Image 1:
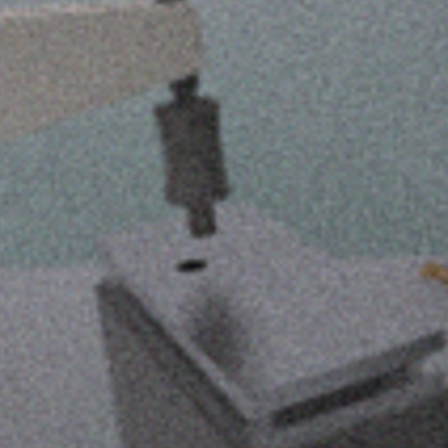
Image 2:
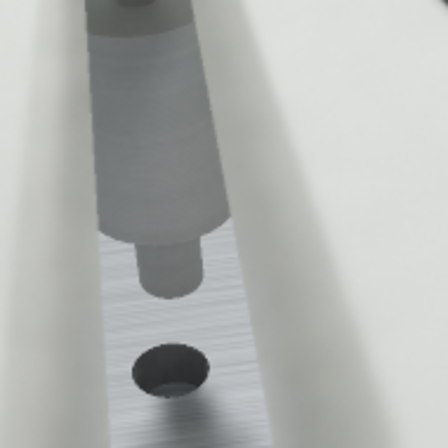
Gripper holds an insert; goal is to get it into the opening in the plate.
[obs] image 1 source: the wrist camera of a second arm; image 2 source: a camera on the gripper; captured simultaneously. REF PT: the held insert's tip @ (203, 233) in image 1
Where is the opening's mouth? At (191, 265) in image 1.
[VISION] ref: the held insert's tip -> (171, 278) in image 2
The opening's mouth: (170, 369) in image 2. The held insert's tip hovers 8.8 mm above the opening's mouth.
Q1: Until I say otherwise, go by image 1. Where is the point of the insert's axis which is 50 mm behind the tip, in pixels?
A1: (178, 46)
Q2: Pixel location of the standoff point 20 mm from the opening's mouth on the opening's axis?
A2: (182, 195)
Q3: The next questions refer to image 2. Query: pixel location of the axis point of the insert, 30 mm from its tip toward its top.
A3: (142, 39)
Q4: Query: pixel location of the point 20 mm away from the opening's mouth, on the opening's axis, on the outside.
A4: (151, 215)
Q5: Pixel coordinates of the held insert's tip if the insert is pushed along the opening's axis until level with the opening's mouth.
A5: (179, 344)
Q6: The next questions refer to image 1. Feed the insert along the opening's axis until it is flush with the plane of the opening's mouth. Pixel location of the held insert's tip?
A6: (207, 263)
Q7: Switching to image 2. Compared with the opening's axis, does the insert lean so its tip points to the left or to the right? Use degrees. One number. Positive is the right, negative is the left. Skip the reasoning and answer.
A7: 0.1
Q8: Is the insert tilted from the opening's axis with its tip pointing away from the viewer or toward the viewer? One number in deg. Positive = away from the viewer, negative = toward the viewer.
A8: 0.1
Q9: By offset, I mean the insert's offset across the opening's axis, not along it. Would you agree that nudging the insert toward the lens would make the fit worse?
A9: No
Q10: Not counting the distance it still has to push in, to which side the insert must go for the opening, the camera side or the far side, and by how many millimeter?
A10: To the camera side, 4.0 mm.
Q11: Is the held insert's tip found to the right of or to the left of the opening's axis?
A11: right
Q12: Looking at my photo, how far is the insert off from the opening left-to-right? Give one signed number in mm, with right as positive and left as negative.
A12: +1.4 mm
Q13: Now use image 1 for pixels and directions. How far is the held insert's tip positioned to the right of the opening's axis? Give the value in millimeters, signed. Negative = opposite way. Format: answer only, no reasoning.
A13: 4.2
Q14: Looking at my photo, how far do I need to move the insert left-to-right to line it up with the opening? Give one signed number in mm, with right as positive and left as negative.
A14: -4.2 mm
